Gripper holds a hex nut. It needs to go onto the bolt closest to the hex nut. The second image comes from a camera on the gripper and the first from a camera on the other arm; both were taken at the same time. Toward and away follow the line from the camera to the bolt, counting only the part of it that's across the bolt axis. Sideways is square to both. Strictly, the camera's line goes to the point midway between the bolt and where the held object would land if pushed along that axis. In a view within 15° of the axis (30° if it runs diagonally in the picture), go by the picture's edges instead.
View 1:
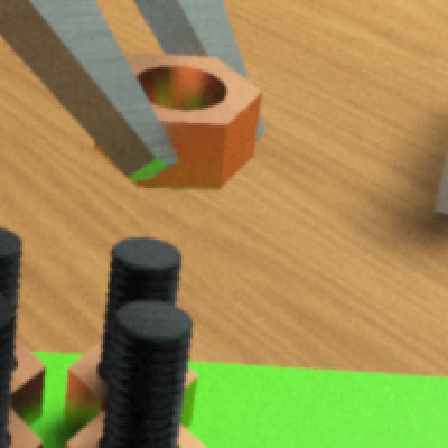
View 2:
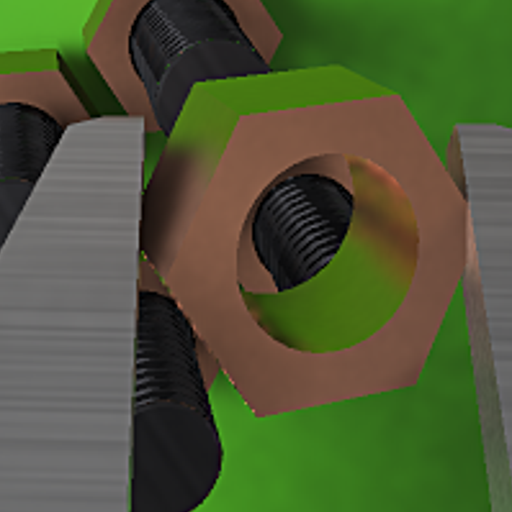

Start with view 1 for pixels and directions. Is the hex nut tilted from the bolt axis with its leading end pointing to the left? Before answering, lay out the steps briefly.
Leading end at (174, 153)
10 mm back along its center line: (181, 75)
If it were straight, that would be at (184, 69)
The difference has a component of 2.4 px to the left
At about 9.0 px/mm, that's 2.4 / 9.0 = 0.3 mm
Its back end leans asin(0.3 / 10) = 2° that way, so its leading end points to the right
So: no
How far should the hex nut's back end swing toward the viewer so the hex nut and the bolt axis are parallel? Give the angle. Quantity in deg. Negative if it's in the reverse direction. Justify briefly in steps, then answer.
Leading end at (174, 153)
10 mm back along its center line: (181, 75)
If it were straight, that would be at (184, 69)
The difference has a component of 4.4 px toward the viewer
At about 2.64 px/mm, that's 4.4 / 2.64 = 1.7 mm
Its back end leans asin(1.7 / 10) = 10° that way, so its leading end points away from the viewer
So: -10
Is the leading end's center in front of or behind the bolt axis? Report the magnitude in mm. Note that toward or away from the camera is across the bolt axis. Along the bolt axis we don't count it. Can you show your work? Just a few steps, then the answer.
View 1: leading end at (174, 153), bolt at (154, 317)
View 2: leading end at (273, 204), bolt at (217, 101)
Let g be the gap along the axis, d the offset away from view 1's camera, and s the offset to the right in view 1
s ≈ 0.0 mm
In view 1 it looks 19.0 mm out along the axis: 0.88 g + 0.47 d = 19.0
In view 2 it looks 0.0 mm across the axis (right is positive): -1.0 d + 0.03 s = 0.0
Solving: g = 21.6 mm, d = 0.0 mm
So: 0.0 mm
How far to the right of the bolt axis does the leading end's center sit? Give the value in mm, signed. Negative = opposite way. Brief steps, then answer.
Leading end at (174, 153), bolt at (154, 317)
Gap along the axis ≈ 21.5 mm
Pushed straight on, it lands at (154, 317)
Its miss has a component of 0.1 px to the left
Scale that way ≈ 8.19 px/mm
Offset = 0.1 / 8.19 = 0.0 mm
So: 0.0
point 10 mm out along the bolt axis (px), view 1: (163, 244)
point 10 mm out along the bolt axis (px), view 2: (240, 143)
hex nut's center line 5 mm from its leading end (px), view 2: (304, 231)
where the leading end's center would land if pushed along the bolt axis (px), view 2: (217, 102)
